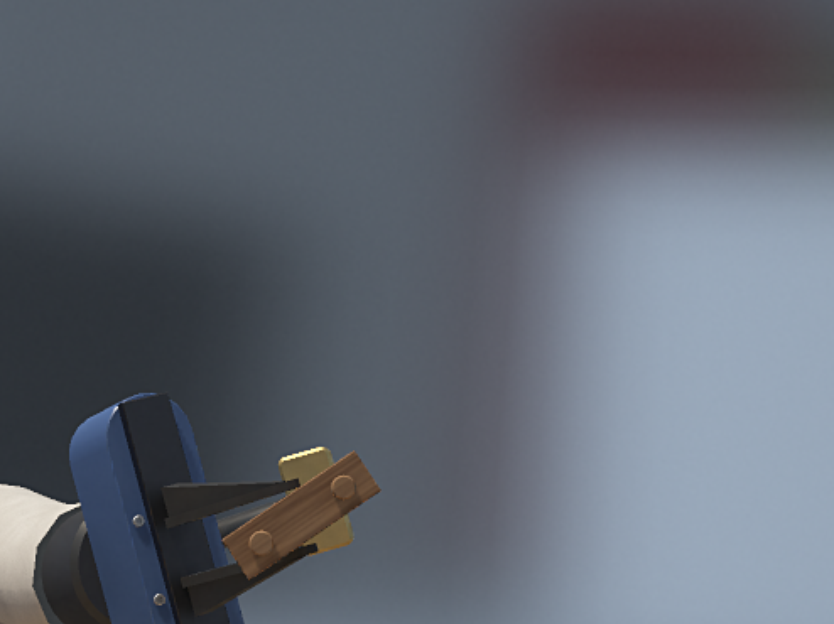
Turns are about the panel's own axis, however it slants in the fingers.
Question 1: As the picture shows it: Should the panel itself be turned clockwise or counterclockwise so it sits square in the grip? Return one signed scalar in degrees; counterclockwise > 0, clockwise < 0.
-18
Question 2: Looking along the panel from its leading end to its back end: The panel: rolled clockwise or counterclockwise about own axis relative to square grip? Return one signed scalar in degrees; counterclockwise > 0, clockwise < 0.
18
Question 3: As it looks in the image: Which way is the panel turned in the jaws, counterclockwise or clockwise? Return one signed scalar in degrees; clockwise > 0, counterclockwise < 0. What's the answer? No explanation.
-18
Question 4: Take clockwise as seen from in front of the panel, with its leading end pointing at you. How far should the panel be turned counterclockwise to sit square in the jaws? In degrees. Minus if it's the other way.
-18
